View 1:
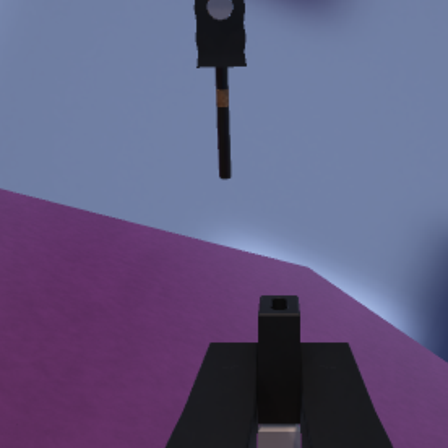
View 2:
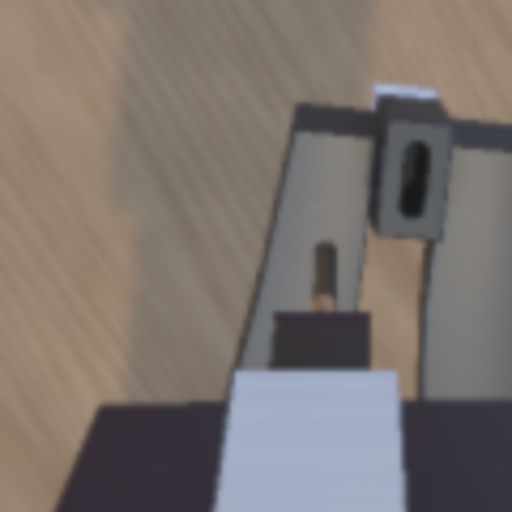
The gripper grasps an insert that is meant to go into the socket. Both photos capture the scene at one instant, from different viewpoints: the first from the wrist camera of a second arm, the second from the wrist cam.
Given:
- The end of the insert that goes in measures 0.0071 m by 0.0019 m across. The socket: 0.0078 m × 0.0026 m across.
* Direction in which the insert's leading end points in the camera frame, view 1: [0.01, 0.97, 0.25]
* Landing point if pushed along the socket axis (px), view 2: (321, 223)
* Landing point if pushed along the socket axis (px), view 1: (225, 312)

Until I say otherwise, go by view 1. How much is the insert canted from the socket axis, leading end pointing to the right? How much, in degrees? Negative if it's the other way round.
1
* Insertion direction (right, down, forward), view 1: [0.00, 1.00, 0.06]

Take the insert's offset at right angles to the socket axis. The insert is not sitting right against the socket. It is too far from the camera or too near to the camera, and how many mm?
Too near to the camera, by 5 mm.

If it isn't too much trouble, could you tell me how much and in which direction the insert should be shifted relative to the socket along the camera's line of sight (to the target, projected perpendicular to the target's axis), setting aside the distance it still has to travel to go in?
5 mm away from the camera
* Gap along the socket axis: 23 mm
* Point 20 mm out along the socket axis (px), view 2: (430, 219)
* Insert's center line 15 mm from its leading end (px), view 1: (221, 82)
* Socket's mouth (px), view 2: (414, 180)
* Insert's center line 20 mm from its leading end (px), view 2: (321, 386)
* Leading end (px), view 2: (325, 277)
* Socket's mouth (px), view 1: (279, 303)

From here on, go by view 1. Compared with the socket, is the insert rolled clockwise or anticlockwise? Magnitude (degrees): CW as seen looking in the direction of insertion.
Anticlockwise, 6°

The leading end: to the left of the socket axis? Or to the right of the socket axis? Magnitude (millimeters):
Left, 9 mm
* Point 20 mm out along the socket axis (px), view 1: (279, 189)
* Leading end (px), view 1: (224, 173)

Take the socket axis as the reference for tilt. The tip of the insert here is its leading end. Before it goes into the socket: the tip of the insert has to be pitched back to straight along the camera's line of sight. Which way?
Toward the lens

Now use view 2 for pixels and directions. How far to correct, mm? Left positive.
-9 mm

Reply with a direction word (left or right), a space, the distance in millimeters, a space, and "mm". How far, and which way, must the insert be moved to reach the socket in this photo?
right 9 mm

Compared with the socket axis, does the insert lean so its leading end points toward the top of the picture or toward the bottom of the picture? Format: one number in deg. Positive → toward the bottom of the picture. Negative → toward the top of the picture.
-11

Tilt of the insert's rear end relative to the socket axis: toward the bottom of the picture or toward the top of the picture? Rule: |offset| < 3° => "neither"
Down
